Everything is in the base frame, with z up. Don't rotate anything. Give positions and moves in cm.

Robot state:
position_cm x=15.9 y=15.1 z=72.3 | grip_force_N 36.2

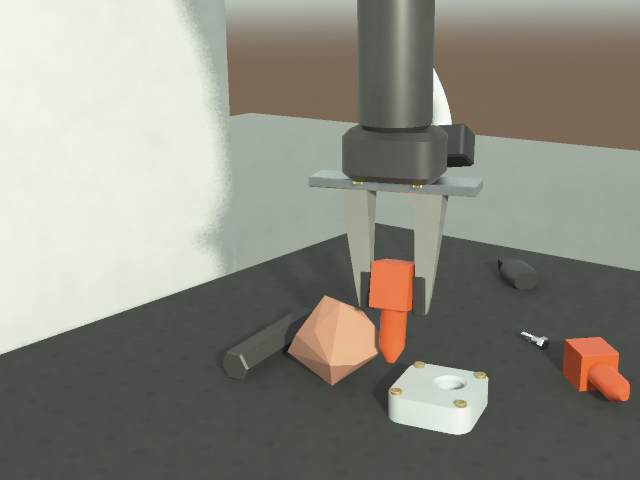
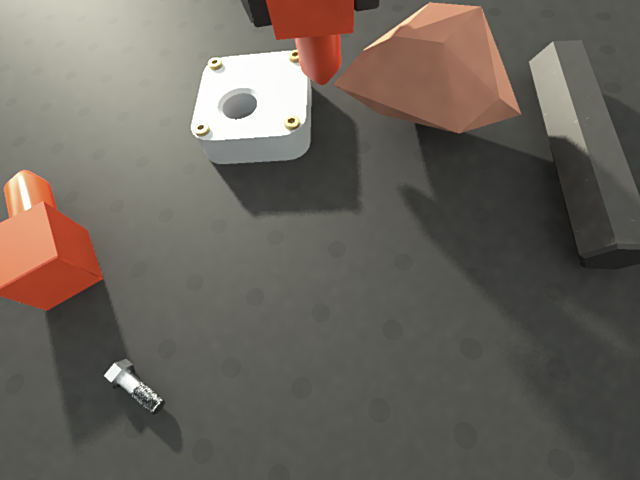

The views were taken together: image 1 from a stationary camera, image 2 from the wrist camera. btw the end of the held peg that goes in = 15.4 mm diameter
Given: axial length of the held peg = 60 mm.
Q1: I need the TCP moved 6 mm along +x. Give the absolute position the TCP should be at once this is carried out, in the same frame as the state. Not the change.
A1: x=16.5 y=15.1 z=72.3
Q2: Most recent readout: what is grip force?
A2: 36.2 N
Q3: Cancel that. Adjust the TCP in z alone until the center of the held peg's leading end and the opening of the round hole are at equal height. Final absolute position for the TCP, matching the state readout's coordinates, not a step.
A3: x=15.9 y=15.1 z=71.6
